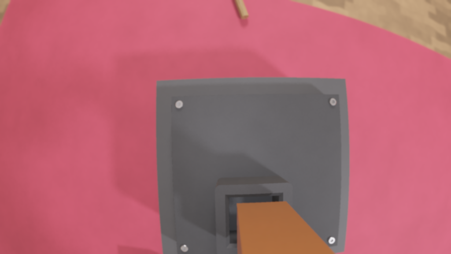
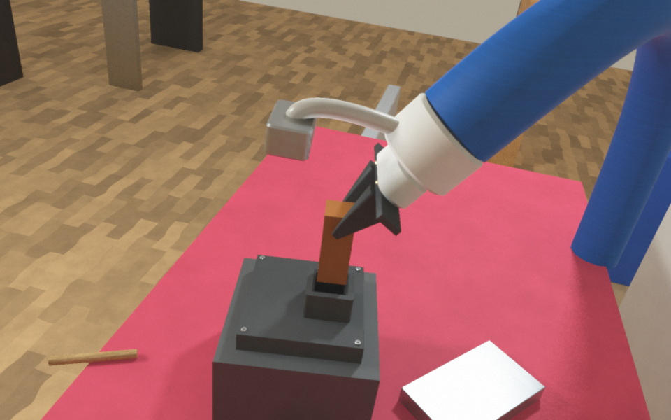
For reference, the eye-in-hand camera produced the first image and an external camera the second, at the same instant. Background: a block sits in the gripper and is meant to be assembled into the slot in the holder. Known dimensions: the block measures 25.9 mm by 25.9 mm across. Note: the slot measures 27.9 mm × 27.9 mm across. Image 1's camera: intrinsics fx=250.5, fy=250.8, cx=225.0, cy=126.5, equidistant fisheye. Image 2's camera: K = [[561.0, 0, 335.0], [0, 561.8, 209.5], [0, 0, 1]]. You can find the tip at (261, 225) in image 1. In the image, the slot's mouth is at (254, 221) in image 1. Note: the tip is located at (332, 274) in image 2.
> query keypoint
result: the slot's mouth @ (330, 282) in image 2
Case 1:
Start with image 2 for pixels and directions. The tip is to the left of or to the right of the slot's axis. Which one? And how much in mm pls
Right, 0.1 mm
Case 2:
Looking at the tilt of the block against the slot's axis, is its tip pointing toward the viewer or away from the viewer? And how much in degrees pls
0°
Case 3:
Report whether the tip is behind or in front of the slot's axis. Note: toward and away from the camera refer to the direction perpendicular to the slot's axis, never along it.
Behind
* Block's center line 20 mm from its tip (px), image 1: (266, 239)
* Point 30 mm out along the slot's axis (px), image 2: (334, 255)
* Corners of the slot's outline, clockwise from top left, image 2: (316, 270), (346, 274), (345, 293), (314, 290)
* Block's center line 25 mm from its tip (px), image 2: (335, 251)
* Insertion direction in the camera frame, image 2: [-0.12, 0.85, 0.52]
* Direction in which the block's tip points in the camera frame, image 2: [-0.11, 0.84, 0.52]
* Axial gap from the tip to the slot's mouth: 6.5 mm
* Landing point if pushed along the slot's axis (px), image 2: (331, 279)
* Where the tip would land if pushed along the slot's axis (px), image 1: (260, 221)
